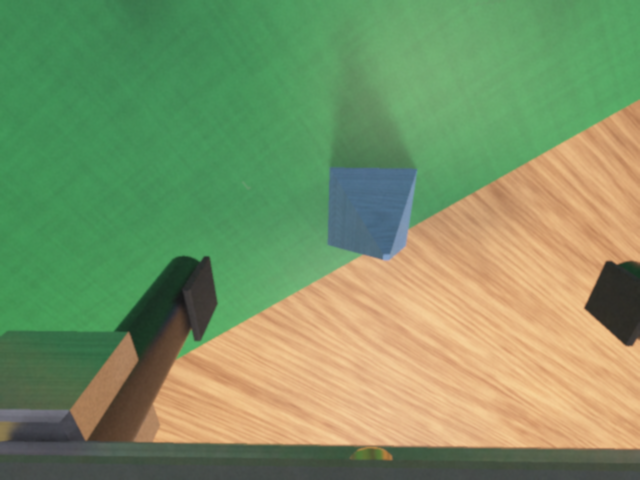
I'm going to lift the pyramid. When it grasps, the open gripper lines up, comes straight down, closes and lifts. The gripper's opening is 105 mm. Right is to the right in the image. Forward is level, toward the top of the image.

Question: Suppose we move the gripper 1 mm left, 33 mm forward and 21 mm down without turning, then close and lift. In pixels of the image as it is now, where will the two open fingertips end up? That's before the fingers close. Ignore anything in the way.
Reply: [217, 145] and [579, 148]

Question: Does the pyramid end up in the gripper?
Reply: No
